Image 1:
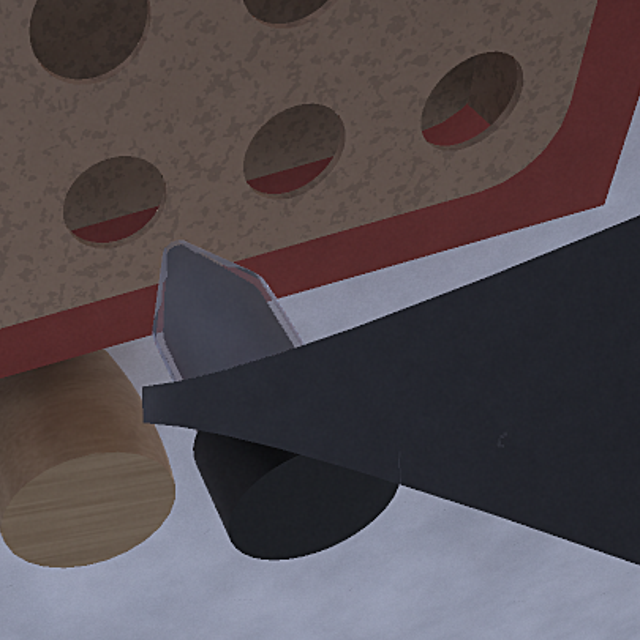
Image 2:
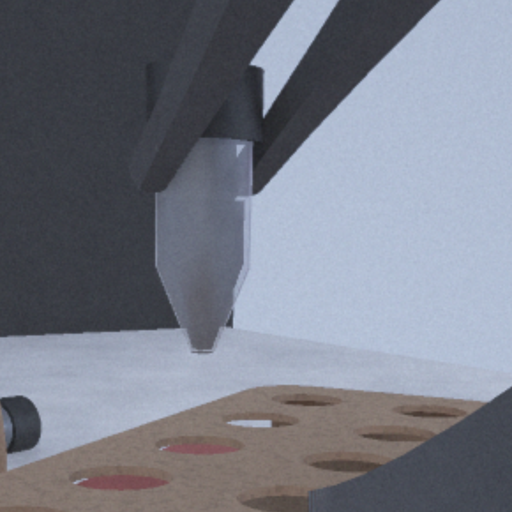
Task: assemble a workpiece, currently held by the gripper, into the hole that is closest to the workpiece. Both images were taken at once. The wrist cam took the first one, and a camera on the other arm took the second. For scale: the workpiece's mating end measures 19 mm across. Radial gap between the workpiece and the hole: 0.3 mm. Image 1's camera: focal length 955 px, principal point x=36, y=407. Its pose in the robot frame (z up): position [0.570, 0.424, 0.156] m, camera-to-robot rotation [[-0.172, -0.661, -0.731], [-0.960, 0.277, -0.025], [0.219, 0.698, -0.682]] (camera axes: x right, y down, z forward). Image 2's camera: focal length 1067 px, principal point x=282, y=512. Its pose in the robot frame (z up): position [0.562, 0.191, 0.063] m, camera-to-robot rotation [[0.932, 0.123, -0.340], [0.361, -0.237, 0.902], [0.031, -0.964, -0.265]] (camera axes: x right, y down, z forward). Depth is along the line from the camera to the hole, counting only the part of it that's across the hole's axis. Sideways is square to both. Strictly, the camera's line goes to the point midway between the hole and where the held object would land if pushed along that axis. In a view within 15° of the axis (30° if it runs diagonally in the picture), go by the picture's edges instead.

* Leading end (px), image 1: x=176, y=252
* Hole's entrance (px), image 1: x=115, y=204
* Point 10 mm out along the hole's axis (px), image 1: x=130, y=235
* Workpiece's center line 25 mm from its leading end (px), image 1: x=230, y=351
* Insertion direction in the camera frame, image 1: [-0.22, -0.70, 0.68]
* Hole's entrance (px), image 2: x=200, y=444
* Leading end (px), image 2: x=202, y=352
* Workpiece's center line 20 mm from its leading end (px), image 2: x=203, y=252
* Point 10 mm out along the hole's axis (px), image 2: x=200, y=398
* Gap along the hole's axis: 20.6 mm
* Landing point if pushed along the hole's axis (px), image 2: x=201, y=450
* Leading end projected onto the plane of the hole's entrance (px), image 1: x=139, y=185
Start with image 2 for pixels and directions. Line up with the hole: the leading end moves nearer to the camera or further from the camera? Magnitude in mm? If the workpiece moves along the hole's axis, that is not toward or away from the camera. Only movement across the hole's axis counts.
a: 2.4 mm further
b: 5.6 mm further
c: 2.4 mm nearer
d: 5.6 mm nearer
b
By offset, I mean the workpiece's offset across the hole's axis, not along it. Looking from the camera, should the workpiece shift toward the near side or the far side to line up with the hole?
Far side
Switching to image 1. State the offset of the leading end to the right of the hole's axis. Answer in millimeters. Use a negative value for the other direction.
5.5
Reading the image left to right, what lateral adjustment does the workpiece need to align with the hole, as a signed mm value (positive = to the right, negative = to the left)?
-5.5 mm
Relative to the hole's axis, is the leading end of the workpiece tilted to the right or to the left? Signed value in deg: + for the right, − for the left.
0.0
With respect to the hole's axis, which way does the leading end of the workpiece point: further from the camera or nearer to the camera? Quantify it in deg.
0.0 degrees
